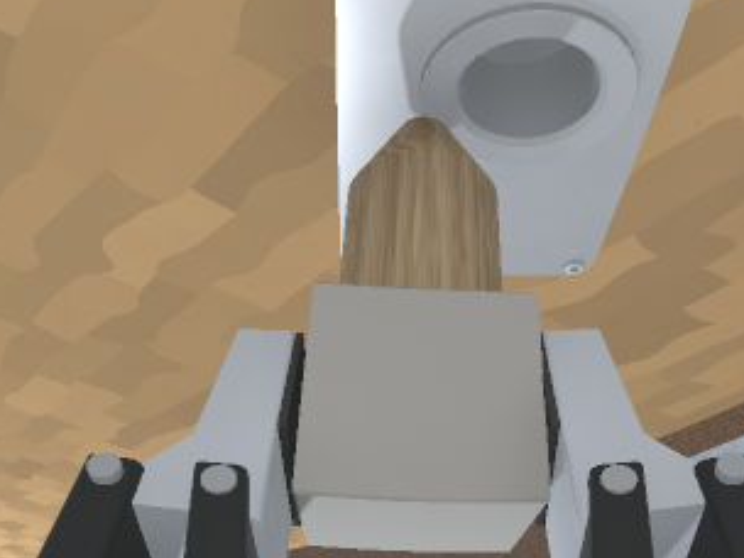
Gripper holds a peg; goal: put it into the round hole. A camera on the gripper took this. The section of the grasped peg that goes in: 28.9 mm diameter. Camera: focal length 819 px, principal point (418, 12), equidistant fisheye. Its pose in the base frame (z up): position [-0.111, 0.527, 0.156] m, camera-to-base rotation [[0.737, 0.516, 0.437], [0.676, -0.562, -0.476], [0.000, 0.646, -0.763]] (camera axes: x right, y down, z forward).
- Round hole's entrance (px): (530, 96)
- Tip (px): (423, 132)
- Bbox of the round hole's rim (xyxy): [458, 43, 601, 142]
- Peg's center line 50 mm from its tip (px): (419, 351)
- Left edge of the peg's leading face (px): (400, 133)
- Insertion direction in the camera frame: [0.00, -0.65, 0.76]
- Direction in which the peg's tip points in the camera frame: [0.02, -0.65, 0.76]
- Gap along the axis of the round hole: 1.7 mm
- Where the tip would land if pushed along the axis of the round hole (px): (423, 126)
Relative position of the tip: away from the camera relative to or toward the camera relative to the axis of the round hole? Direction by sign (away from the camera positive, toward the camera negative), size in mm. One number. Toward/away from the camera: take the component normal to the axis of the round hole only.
7.0
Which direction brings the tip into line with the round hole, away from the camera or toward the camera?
Toward
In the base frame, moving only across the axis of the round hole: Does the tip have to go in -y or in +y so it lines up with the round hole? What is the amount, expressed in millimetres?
+y, 21.3 mm
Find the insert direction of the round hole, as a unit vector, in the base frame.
[0.00, 0.00, -1.00]
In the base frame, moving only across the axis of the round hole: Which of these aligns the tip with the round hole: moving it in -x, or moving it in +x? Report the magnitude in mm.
+x, 9.7 mm
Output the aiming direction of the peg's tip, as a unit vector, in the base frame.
[0.01, 0.01, -1.00]
